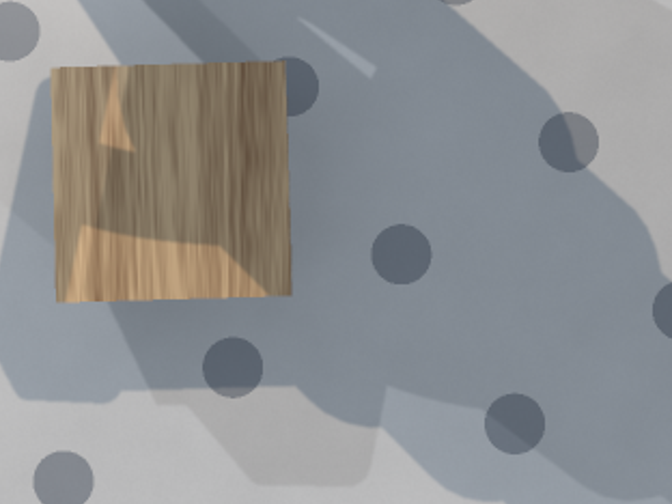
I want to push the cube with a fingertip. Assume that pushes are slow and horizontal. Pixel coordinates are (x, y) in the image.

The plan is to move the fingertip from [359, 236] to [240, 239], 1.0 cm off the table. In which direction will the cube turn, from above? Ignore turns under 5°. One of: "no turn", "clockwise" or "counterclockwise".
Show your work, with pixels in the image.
In the image, it goes mostly left.
The center of mass is at [182, 182]. Projected to the push's height, it's at [188, 183].
The push's line passes below the center of mass.
Pushing left, below the center of mass, turns it clockwise.
Answer: clockwise
